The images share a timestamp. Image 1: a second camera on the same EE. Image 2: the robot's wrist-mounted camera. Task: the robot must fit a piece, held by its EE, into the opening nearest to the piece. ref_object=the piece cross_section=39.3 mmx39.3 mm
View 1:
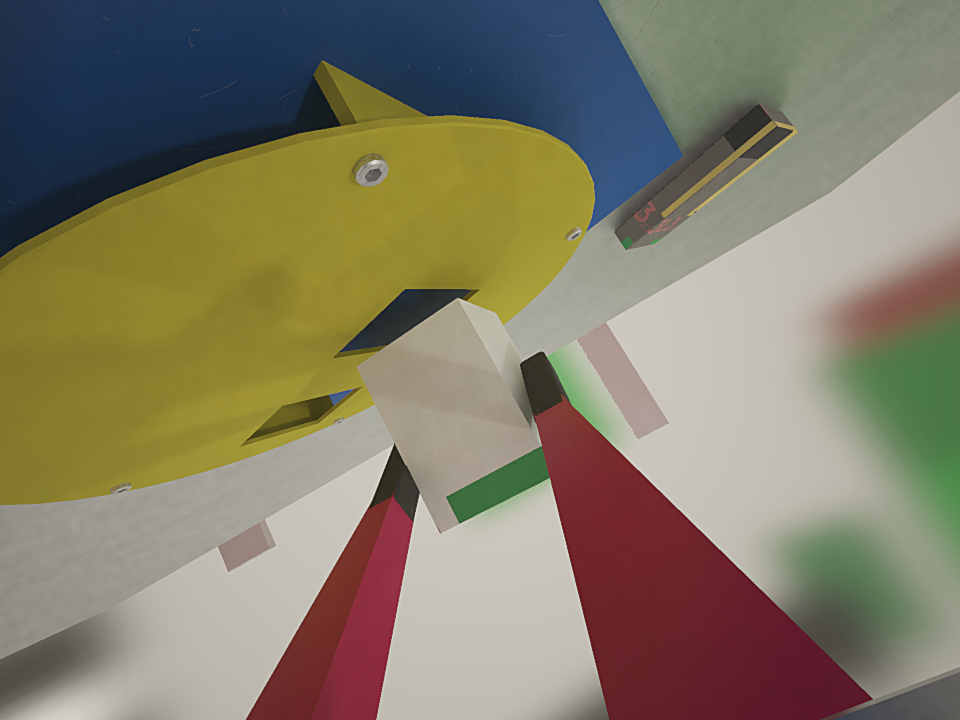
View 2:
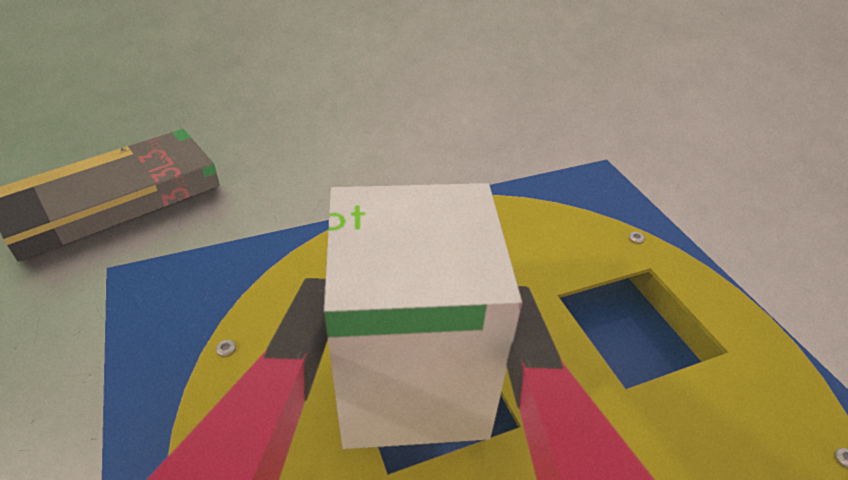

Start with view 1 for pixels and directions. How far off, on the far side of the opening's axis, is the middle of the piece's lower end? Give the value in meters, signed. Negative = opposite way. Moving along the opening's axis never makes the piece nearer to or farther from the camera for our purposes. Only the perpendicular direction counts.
-0.0047
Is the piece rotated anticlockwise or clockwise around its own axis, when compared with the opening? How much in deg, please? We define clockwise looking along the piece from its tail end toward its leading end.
16° clockwise
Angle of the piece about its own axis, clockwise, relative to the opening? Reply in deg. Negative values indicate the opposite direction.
16
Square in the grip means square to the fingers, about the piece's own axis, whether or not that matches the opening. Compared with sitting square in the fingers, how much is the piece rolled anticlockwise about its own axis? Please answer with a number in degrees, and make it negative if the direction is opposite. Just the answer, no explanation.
6
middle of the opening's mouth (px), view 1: (409, 322)
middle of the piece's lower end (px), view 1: (432, 337)
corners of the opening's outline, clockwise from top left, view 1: (331, 358), (405, 288), (480, 289), (412, 345)
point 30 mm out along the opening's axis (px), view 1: (448, 396)
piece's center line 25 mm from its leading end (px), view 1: (467, 401)
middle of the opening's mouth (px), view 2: (430, 389)
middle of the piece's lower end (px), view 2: (411, 380)
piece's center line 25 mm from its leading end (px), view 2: (413, 326)
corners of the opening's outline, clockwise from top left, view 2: (346, 356), (463, 322), (521, 427), (387, 475)
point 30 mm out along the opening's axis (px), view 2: (434, 329)
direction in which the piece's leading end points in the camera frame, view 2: [-0.03, 0.73, 0.68]
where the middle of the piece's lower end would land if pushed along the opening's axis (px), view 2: (411, 399)
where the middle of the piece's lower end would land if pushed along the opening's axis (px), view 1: (418, 312)
